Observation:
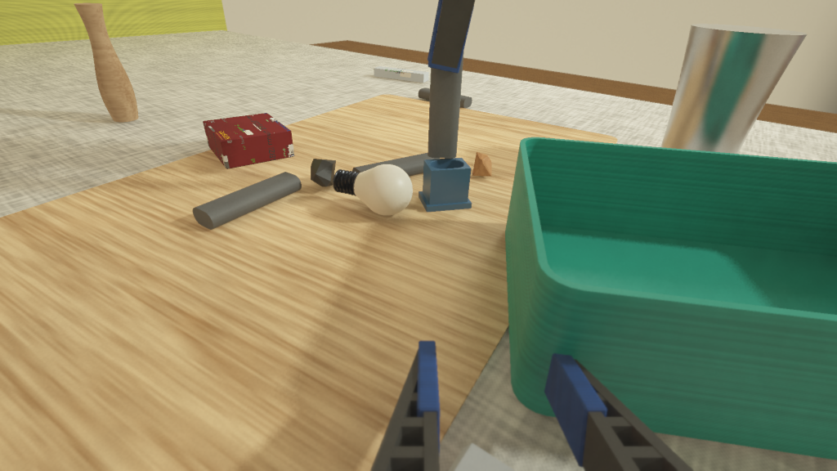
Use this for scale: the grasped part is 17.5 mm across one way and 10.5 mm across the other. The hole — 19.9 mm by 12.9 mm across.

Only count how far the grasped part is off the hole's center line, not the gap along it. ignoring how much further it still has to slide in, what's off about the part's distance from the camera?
it's too far
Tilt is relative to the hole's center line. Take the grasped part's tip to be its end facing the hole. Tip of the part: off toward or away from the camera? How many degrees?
Toward, 3.0°
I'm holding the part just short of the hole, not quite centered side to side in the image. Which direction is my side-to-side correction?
Rightward.
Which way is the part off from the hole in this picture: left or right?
left
